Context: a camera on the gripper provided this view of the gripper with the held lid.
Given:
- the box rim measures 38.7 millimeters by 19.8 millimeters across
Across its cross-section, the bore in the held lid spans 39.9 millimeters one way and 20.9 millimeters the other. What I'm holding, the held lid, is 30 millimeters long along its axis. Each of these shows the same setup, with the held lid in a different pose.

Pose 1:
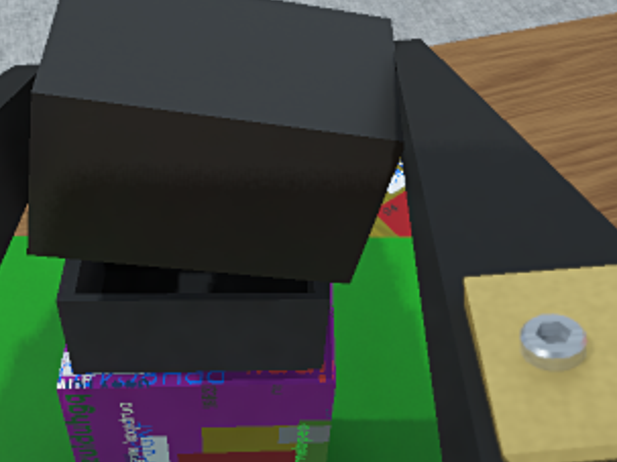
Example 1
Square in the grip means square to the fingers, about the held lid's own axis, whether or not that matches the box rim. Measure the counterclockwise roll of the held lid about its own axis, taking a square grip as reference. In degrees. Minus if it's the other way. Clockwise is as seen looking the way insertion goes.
0

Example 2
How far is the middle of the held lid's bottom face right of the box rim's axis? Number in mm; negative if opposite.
0.4

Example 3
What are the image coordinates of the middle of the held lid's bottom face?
(201, 203)

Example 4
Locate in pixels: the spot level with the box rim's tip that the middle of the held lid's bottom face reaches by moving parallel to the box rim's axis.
(203, 245)

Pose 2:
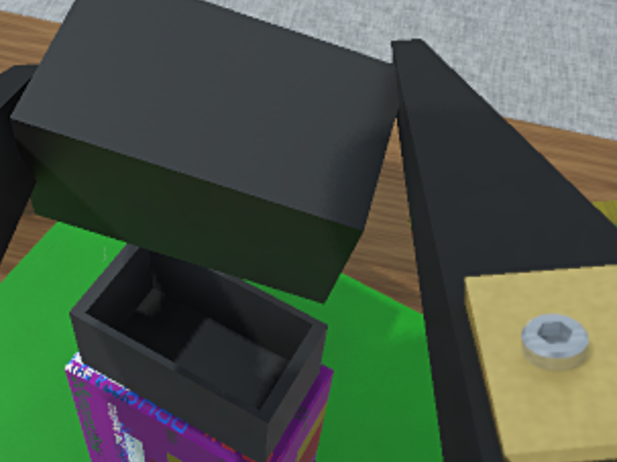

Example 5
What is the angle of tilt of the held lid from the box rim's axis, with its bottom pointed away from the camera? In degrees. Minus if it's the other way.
11

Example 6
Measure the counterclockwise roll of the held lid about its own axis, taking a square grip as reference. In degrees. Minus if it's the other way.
-19

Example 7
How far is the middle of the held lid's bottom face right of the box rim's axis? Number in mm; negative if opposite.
1.8

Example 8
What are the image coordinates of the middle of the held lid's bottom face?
(209, 187)

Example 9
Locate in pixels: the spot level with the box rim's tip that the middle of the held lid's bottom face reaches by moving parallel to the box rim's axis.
(211, 287)

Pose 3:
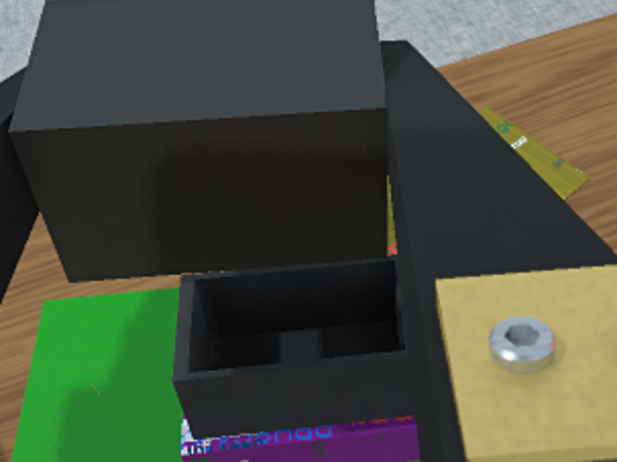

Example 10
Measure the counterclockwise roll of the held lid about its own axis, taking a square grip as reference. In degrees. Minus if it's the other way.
1

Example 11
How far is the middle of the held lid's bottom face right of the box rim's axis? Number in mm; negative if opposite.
-6.1

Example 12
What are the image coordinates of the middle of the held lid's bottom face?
(233, 203)

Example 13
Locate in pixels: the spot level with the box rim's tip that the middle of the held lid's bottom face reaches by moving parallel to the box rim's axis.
(255, 303)

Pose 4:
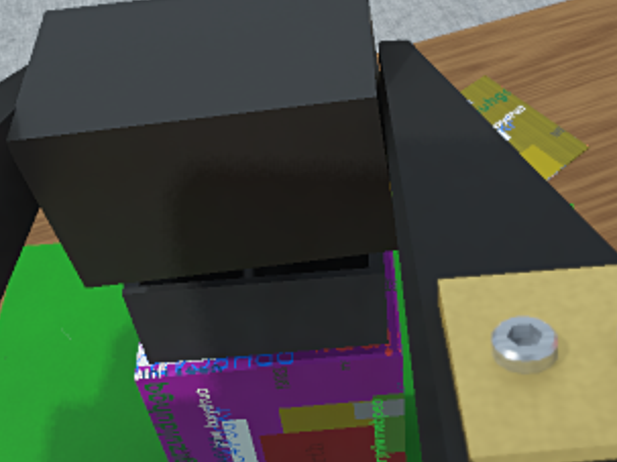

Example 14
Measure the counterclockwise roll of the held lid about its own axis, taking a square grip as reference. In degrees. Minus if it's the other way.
0

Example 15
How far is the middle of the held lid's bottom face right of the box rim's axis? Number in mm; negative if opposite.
-0.6

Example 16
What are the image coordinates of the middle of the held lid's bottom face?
(246, 202)

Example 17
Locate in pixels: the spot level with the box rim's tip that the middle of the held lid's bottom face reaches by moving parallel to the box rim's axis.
(255, 244)

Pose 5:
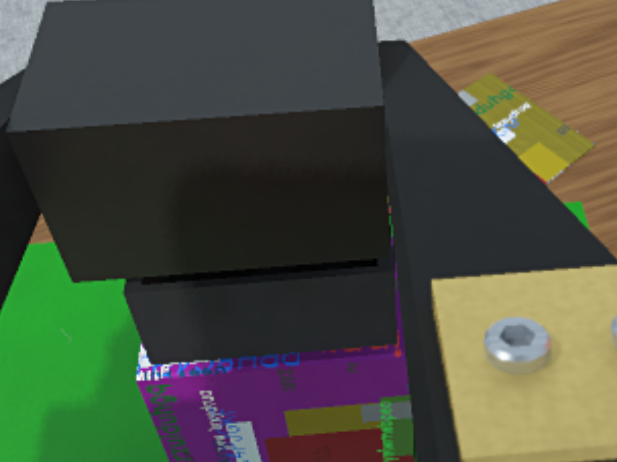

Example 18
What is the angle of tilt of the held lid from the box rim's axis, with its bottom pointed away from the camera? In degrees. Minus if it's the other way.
0

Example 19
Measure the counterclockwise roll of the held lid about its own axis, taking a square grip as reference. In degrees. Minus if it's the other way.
0

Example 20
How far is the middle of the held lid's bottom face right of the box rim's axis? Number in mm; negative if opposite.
-2.8

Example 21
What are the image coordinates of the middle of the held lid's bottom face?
(237, 203)

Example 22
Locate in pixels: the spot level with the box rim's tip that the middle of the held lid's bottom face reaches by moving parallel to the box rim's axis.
(243, 230)

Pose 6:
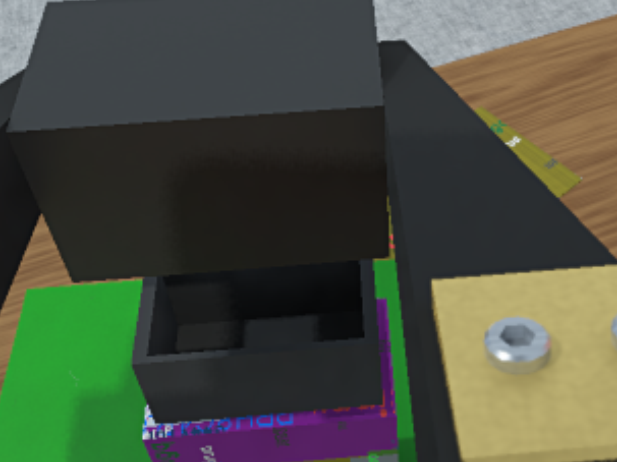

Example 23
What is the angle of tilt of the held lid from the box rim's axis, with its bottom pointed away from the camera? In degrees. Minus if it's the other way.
0

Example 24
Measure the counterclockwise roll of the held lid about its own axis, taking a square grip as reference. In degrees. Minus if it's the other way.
0

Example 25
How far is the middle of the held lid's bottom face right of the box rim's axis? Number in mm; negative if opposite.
0.0

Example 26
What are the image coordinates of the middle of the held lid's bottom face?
(237, 203)

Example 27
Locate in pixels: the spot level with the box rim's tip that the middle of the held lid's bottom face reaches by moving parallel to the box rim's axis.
(258, 300)

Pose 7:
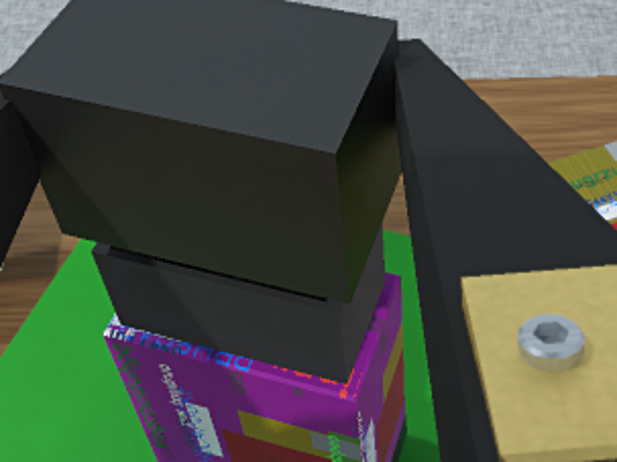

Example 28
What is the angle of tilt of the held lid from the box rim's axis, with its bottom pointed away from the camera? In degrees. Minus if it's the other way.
0

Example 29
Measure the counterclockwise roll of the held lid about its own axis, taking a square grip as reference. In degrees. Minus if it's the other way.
-21

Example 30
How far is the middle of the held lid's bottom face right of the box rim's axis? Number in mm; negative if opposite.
0.5

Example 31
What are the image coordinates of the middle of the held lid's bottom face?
(237, 203)

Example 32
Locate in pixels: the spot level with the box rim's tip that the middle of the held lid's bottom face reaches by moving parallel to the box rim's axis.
(242, 228)

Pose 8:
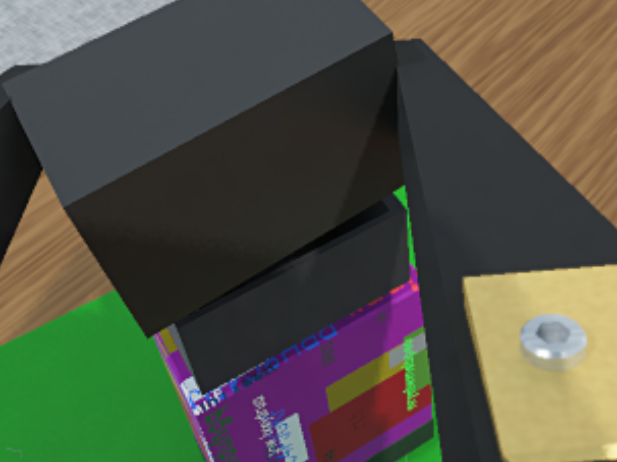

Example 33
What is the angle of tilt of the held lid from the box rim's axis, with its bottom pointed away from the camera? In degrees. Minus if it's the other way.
1

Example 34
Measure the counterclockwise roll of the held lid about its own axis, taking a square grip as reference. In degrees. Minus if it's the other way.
28

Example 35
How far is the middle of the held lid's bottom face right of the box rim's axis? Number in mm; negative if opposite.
-1.7

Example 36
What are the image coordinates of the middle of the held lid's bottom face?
(251, 199)

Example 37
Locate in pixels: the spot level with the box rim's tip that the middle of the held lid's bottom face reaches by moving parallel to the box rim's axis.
(261, 238)
